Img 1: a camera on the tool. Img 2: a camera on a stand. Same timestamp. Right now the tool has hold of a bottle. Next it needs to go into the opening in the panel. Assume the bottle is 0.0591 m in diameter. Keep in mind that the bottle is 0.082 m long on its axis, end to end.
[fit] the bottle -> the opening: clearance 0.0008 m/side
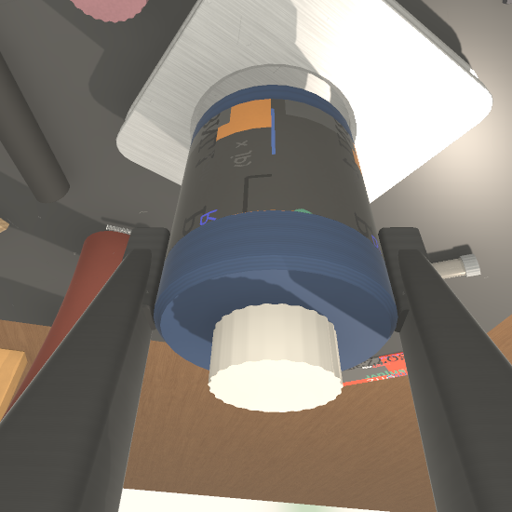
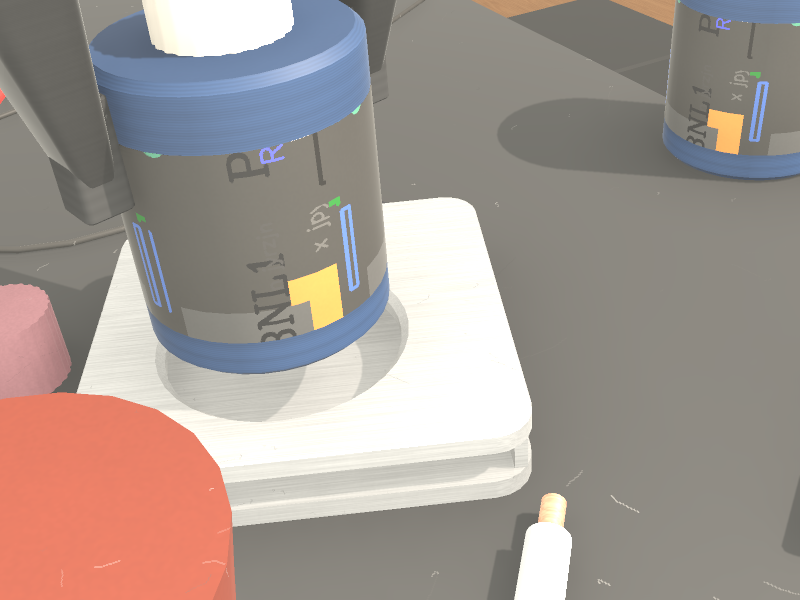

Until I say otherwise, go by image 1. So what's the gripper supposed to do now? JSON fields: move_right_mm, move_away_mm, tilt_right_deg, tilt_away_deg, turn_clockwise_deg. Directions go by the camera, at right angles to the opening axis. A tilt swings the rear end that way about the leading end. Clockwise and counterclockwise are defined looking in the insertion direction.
{"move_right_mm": 0.4, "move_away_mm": 1.5, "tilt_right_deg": 0, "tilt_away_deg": 0, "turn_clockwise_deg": 0}
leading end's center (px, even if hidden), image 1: [271, 151]
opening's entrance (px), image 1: [272, 138]
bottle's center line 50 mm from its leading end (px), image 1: [273, 265]
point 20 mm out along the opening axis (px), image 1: [272, 173]
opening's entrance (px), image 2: [282, 334]
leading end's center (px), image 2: [272, 303]
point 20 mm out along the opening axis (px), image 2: [270, 269]
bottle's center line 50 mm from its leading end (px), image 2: [239, 118]
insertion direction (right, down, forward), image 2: [0.07, 0.82, 0.57]
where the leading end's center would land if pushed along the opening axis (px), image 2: [278, 333]
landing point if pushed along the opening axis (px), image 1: [271, 135]
